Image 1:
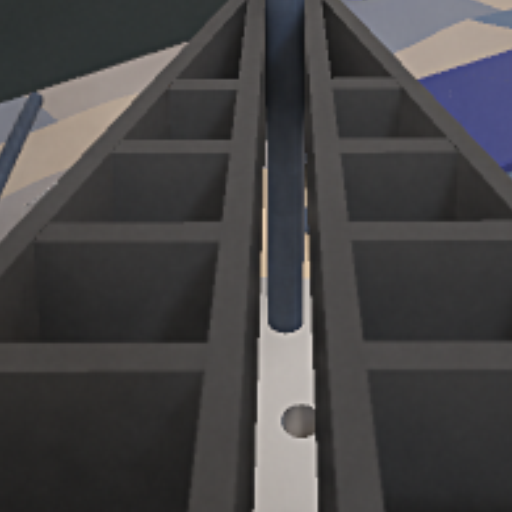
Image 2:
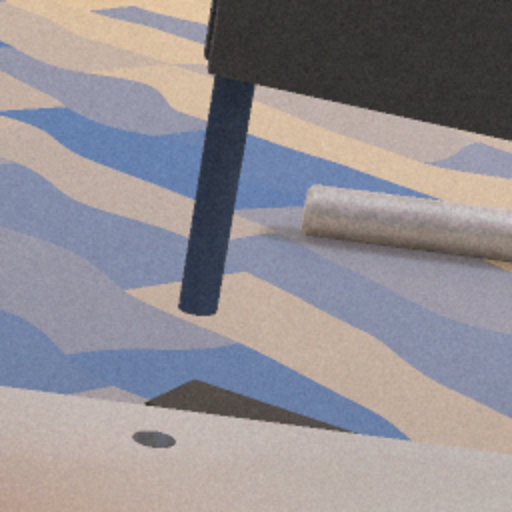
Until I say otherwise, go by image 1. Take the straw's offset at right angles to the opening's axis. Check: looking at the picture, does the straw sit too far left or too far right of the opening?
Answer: Too far left

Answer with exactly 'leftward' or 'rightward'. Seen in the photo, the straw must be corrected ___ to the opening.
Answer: rightward

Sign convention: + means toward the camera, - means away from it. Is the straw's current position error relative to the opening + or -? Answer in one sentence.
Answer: The error is +.

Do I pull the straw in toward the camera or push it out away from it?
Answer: Push it out away from the camera, 2.5 mm.

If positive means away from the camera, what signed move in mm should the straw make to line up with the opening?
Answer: +2.5 mm
